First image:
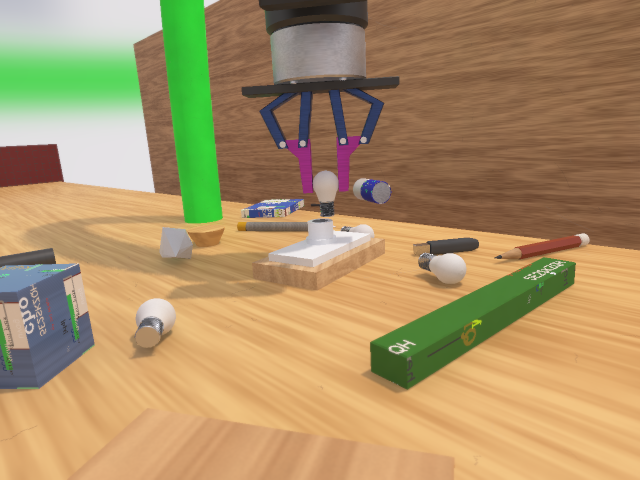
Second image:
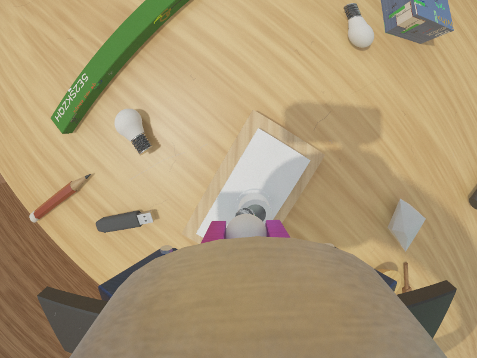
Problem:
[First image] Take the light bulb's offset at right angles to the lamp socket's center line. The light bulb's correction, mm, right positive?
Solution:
-6.0 mm
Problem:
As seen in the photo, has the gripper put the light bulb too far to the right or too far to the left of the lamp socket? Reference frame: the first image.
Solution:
It has put it too far to the right.
